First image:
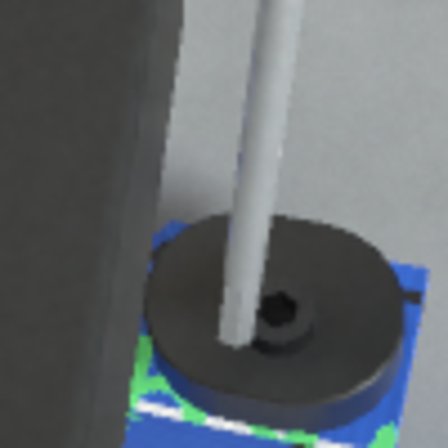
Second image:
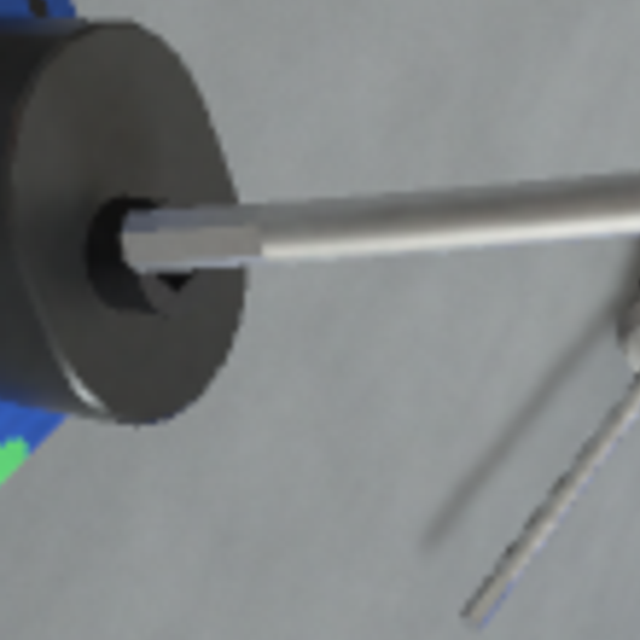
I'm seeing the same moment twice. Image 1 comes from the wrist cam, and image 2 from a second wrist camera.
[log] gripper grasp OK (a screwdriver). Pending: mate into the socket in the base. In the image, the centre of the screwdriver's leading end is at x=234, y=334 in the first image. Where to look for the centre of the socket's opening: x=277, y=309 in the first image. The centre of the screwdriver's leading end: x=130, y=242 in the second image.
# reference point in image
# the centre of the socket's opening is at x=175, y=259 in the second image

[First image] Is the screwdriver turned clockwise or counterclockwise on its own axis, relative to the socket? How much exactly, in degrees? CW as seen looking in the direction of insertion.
Can't tell exactly from this view: probably between 6.0 degrees clockwise and 22.0 degrees counterclockwise. I'd look again from closer, or from another side.

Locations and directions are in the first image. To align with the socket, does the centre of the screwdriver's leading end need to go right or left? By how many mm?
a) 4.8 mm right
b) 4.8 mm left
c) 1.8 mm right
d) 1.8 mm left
a

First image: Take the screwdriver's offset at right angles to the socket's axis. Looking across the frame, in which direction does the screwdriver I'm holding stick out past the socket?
To the left.

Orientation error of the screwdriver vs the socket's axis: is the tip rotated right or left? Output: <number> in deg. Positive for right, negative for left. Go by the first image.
-8.5

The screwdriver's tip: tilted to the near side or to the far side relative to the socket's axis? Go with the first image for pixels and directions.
Near side

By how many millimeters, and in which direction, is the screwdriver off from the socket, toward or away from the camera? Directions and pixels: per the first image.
2.7 mm toward the camera

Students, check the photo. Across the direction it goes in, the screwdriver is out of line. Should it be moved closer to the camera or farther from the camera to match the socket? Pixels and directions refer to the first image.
Farther
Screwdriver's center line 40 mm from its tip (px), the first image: x=270, y=76
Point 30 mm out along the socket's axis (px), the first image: x=269, y=203
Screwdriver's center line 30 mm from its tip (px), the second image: x=563, y=209
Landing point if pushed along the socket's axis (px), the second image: x=122, y=241
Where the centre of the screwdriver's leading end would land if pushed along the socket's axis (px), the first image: x=234, y=336

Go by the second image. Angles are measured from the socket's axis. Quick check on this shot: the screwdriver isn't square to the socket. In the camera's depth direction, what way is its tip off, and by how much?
Toward the camera, 17.7°

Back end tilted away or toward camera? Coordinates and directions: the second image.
away

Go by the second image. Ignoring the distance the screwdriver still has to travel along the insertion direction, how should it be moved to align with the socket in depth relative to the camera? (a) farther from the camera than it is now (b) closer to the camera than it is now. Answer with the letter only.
a

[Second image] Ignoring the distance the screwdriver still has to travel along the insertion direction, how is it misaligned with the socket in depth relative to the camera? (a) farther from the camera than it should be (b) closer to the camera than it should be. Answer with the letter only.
b
